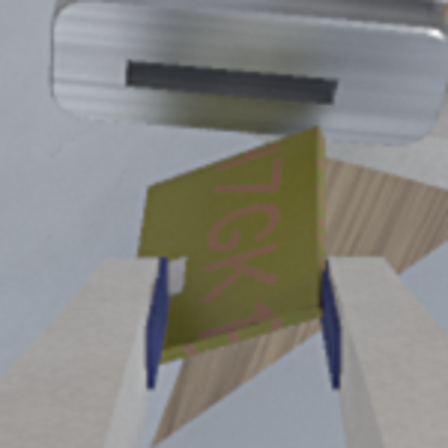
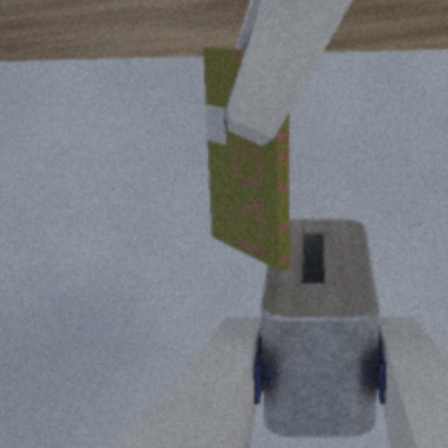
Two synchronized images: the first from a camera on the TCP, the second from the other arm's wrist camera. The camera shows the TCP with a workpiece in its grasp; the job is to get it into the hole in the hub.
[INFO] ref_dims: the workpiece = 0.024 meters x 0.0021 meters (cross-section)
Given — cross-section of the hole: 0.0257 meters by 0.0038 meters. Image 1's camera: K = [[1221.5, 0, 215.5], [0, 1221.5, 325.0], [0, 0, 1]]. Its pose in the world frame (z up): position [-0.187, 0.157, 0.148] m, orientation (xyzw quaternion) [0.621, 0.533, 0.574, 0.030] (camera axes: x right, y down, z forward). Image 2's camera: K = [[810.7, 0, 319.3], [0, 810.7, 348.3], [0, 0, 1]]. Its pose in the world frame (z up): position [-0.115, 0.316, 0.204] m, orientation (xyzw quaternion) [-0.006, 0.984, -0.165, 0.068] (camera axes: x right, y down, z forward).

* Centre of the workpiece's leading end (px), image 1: [234, 161]
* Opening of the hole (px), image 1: [231, 83]
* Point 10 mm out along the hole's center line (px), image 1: [232, 133]
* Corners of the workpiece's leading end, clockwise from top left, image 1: [147, 184], [318, 123], [325, 136], [155, 196]
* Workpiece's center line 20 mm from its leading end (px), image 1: [225, 267]
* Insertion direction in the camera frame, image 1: [0.00, -0.72, 0.70]
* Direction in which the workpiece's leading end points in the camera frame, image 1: [0.06, -0.71, 0.70]
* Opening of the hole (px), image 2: [313, 256]
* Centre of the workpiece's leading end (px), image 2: [248, 252]
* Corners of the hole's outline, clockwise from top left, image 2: [303, 232], [324, 232], [324, 283], [300, 283]
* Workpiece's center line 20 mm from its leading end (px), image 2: [244, 130]
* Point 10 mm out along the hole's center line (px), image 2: [313, 198]
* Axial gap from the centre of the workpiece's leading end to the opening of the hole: 1.2 mm
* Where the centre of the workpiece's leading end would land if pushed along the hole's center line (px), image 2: [248, 259]
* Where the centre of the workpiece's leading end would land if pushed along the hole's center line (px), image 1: [234, 155]
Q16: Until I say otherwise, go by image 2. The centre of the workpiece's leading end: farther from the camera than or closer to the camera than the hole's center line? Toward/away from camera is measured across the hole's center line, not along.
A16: Closer
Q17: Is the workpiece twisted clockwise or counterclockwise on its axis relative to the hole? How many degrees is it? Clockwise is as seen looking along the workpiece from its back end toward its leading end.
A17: 33 degrees counterclockwise
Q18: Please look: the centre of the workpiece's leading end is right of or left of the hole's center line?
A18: Left
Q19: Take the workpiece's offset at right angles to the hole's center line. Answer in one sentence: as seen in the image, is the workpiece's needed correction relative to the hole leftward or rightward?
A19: Its needed correction is rightward.
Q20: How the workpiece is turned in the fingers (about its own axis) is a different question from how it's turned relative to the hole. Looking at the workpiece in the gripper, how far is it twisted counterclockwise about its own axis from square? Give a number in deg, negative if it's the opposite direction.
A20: 25
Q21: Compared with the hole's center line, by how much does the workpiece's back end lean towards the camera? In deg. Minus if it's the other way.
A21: -4
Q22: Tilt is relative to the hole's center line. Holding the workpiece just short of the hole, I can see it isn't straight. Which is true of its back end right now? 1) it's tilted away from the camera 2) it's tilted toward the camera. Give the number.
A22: 1
